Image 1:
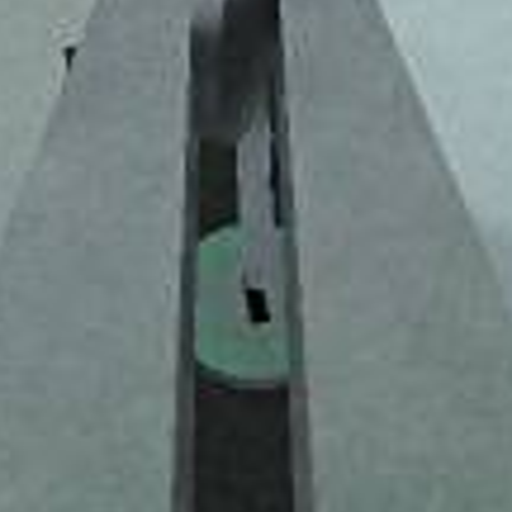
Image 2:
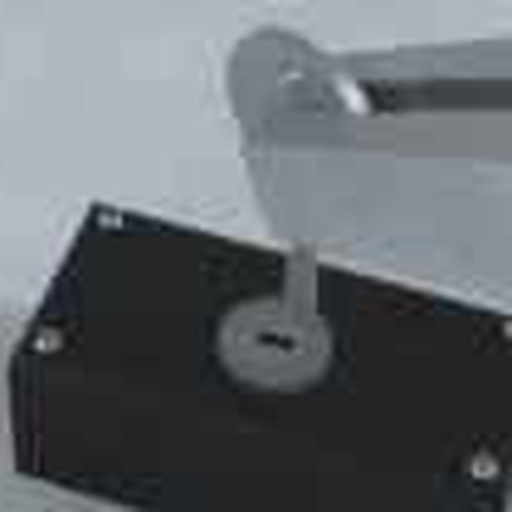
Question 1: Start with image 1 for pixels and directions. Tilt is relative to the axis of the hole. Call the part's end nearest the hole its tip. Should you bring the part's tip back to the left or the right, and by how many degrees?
The left, 3°
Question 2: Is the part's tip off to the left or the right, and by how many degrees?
The right, 3°
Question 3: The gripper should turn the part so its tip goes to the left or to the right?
So the tip goes to the left.
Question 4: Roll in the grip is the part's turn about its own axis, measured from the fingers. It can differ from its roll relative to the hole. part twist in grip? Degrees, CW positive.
+18°
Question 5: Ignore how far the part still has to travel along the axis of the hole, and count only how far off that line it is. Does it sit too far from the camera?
No.
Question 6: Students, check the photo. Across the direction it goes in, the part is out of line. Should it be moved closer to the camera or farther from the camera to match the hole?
Farther
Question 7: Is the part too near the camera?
Yes
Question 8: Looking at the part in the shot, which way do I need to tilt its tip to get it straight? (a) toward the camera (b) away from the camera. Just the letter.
b
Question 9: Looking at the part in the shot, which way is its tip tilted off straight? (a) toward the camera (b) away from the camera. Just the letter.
a
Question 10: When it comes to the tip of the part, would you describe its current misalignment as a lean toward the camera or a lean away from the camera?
Toward
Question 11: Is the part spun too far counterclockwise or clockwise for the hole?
Clockwise
